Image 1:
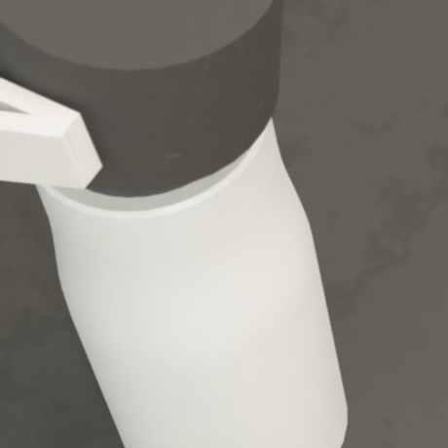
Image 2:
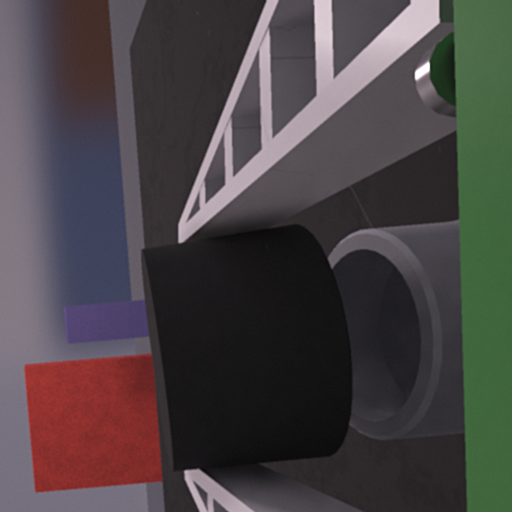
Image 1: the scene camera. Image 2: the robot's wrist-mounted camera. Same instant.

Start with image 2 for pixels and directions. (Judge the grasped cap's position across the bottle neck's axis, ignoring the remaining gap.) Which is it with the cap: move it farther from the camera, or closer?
Move it closer to the camera, 1 mm.

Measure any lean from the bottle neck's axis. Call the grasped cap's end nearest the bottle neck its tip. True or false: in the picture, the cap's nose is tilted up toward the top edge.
True

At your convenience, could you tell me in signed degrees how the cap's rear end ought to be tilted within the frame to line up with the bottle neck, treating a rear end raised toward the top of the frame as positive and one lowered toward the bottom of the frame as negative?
+3°

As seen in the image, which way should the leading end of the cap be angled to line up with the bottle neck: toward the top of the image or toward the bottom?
bottom

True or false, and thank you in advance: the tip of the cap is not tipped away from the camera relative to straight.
True
